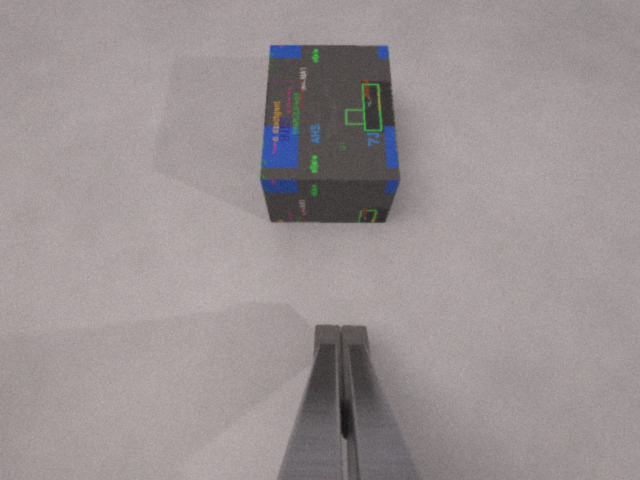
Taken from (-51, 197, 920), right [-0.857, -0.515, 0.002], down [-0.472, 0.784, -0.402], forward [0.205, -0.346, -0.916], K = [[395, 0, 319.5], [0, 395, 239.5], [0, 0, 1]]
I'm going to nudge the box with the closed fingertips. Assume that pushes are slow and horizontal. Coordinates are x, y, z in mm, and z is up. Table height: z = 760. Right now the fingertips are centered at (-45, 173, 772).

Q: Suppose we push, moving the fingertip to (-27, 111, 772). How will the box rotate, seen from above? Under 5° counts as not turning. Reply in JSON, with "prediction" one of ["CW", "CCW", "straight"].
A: {"prediction": "CCW"}

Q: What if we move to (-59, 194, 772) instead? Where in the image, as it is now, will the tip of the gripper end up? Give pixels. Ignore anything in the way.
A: (343, 420)

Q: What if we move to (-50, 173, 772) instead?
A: (350, 350)

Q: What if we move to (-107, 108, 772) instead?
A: (558, 281)
